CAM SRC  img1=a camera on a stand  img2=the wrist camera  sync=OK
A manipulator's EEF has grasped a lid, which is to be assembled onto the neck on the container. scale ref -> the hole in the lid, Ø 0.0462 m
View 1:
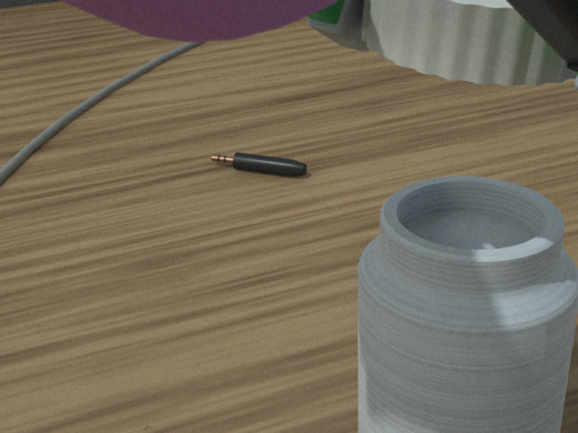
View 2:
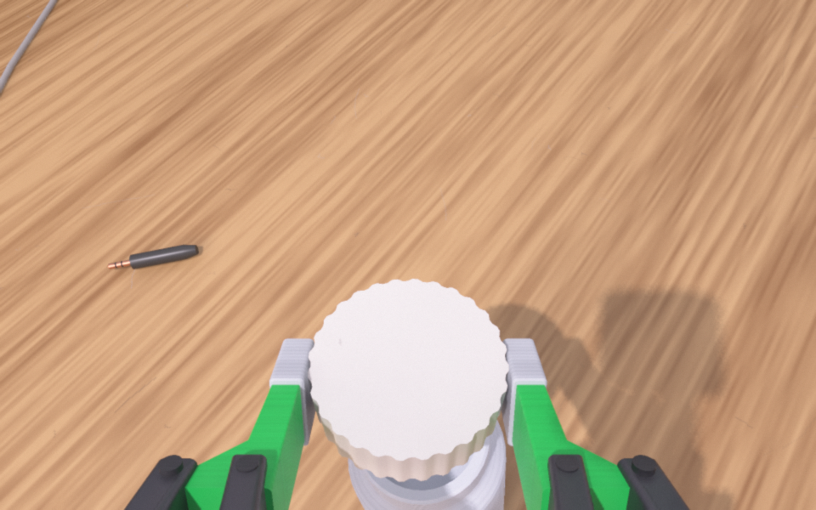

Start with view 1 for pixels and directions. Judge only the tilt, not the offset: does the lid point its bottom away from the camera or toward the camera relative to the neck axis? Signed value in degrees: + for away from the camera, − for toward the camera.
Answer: 2
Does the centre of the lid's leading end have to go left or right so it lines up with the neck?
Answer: Right
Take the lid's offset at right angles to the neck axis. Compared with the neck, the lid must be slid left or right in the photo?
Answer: Right
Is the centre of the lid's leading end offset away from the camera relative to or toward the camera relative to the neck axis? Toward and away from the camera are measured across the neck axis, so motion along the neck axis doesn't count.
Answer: Toward
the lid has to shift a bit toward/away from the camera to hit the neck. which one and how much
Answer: away, 3.5 mm
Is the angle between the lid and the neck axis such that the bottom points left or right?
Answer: Left
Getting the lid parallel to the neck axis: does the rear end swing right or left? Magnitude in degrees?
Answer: Left, 5°
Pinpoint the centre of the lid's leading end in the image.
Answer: [477, 42]
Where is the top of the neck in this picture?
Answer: [470, 212]
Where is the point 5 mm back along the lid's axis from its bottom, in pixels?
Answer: [480, 20]
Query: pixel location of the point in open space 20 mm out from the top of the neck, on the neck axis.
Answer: [475, 136]
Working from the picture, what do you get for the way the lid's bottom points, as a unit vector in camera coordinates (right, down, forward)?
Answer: [-0.05, 0.86, 0.51]
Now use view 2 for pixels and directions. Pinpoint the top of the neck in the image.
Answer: [421, 433]
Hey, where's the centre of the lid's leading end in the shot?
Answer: [408, 386]
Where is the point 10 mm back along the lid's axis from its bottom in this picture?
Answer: [408, 369]
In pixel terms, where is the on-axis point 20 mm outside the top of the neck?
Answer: [416, 409]
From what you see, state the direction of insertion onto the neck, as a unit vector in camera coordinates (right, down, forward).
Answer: [0.10, 0.61, 0.79]
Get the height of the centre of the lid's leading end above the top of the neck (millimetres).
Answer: 43.5 mm
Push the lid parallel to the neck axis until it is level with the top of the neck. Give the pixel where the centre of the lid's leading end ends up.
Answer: [422, 444]
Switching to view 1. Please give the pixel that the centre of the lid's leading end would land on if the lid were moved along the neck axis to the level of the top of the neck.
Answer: [465, 218]
